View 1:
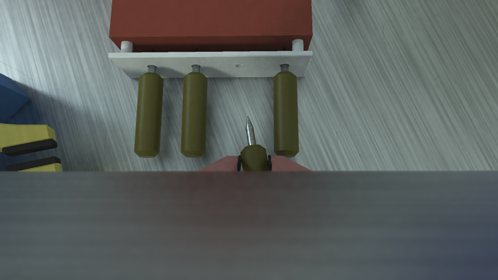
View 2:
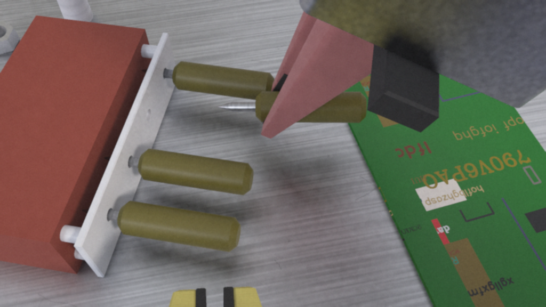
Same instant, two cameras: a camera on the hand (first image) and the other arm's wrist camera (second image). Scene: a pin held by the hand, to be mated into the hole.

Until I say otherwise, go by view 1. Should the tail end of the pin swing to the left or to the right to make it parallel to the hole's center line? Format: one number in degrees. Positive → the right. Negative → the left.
-9
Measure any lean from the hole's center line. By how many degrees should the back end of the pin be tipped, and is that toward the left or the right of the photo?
9°, toward the left.
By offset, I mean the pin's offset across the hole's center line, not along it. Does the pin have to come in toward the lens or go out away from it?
out
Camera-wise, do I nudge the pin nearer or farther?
farther
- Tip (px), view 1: (247, 116)
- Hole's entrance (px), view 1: (240, 66)
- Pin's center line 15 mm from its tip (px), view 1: (252, 149)
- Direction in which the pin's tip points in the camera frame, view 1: [-0.15, -0.97, 0.21]
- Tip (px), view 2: (218, 106)
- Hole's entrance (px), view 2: (148, 114)
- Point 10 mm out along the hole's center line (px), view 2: (175, 118)
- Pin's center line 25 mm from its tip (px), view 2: (288, 107)
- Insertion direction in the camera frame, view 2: [-0.98, -0.14, 0.10]
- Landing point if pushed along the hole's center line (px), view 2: (148, 97)
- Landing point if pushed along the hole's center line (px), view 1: (247, 60)
